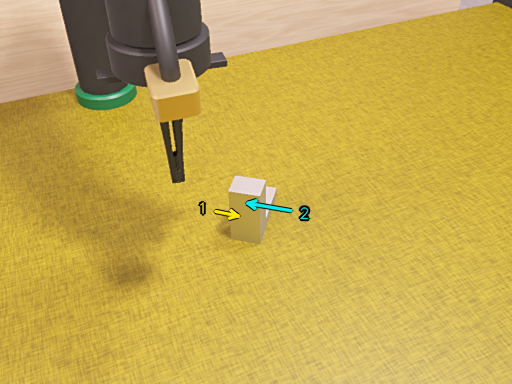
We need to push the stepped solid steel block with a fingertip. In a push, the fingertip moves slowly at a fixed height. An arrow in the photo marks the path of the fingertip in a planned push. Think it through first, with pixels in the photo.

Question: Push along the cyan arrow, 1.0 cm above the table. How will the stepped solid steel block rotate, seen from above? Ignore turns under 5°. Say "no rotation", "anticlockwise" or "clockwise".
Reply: Center of mass: [251, 208]
Path: [290, 210] to [247, 203]
Looking along the push, its line passes 2.5 cm right of the center of mass.
Pushing on the right turns it counterclockwise.
Answer: anticlockwise
